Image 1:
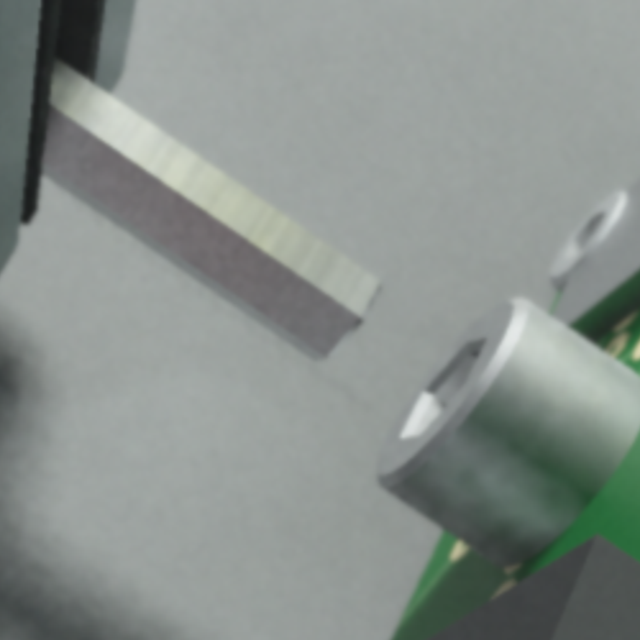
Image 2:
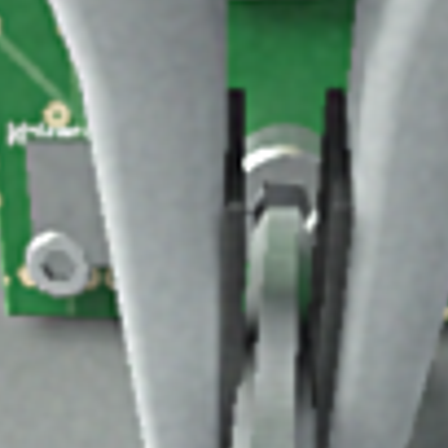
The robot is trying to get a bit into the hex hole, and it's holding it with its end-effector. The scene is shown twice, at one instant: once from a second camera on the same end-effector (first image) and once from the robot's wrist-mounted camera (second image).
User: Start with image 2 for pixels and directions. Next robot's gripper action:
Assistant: It's lined up and straight, so slide it straight in.
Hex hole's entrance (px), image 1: (443, 388)
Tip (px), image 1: (351, 325)
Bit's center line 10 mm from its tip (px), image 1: (157, 191)
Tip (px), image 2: (281, 234)
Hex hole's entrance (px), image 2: (282, 213)
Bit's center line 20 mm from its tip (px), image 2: (276, 347)
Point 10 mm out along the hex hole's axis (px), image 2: (281, 261)
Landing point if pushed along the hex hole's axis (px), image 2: (282, 212)
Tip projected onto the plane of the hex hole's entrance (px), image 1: (444, 387)
